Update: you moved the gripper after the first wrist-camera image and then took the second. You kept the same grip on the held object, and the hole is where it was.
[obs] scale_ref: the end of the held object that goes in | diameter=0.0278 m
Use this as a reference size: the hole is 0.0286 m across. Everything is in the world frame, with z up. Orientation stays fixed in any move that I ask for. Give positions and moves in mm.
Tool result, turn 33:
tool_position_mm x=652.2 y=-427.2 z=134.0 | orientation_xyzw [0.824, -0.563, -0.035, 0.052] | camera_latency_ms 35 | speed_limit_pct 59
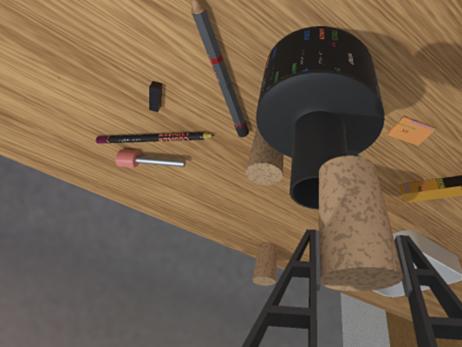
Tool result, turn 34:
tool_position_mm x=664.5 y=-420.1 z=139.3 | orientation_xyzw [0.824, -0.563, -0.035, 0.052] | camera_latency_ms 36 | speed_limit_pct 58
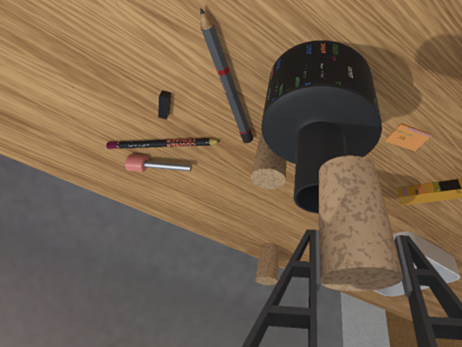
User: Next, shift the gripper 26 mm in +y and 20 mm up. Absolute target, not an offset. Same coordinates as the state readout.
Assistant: x=664.5 y=-394.1 z=159.3

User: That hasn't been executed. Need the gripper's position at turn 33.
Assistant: x=652.2 y=-427.2 z=134.0
